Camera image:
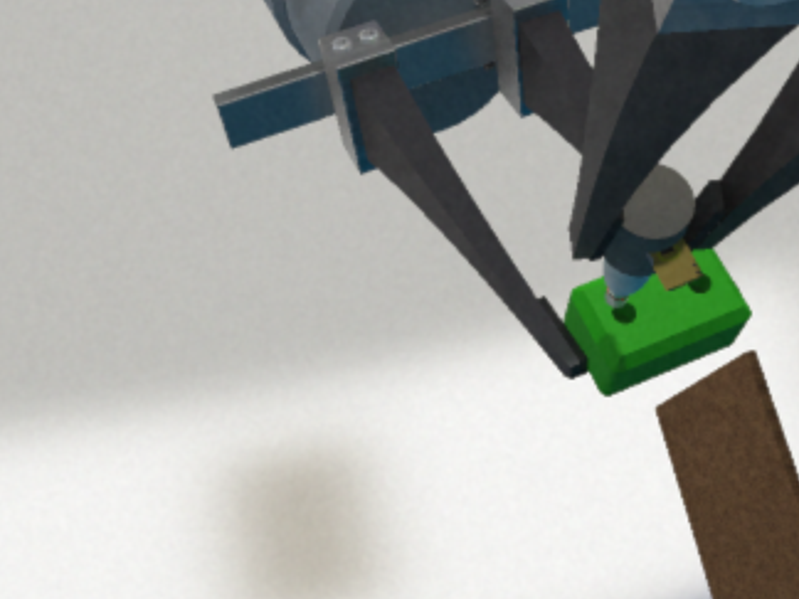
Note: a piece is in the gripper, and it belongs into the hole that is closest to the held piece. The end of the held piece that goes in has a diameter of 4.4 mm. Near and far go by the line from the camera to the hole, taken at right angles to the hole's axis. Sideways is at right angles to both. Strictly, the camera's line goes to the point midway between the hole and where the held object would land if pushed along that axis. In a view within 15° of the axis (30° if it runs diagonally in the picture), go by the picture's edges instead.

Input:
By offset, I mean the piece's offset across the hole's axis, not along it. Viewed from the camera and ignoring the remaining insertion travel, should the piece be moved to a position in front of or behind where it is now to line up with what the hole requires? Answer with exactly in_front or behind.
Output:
behind
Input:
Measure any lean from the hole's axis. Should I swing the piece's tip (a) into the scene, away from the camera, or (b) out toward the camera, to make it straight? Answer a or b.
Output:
b
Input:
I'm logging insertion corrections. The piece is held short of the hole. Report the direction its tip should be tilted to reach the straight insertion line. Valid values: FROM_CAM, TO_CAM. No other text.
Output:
TO_CAM
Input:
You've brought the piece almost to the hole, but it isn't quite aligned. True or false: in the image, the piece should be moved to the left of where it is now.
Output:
False
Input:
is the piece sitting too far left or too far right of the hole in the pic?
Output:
too far left
